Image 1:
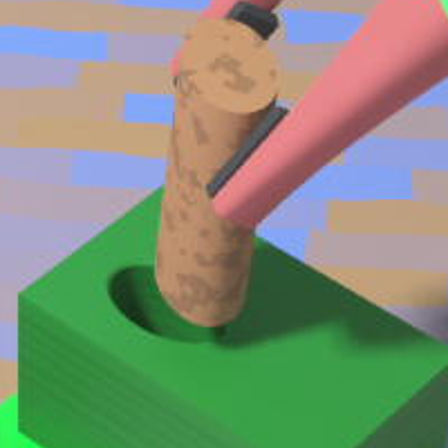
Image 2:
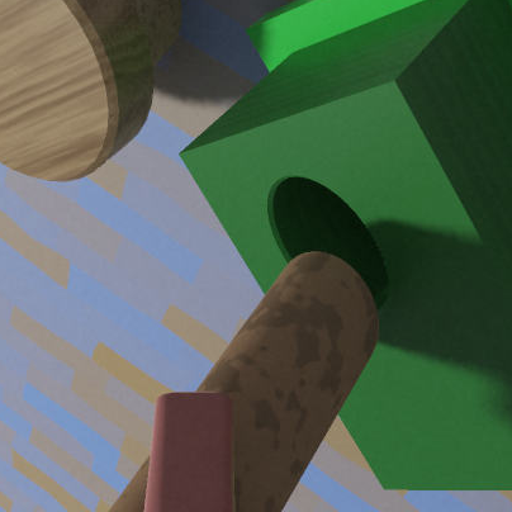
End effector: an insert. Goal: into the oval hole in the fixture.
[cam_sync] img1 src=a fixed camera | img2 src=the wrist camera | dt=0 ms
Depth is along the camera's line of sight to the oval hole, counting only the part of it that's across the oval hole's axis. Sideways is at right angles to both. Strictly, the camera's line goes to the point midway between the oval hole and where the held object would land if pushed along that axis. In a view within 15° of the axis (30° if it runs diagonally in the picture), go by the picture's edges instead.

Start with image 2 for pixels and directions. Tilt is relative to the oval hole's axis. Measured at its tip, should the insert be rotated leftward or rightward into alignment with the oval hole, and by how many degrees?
Rightward, 3.2°
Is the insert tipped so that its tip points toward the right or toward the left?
Its tip points toward the left.
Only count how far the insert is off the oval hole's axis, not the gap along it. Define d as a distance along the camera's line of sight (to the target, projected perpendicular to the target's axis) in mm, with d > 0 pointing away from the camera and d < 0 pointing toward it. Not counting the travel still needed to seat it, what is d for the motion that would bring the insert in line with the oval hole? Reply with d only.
-1
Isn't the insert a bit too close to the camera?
No
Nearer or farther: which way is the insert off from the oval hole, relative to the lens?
Farther
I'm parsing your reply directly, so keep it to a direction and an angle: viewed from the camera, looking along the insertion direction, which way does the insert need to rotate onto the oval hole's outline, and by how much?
counterclockwise 38.3°
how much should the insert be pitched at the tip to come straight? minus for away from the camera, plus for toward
-2.0°
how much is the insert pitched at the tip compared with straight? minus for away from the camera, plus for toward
+2.0°
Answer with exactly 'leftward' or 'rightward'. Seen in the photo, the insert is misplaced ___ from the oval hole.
rightward
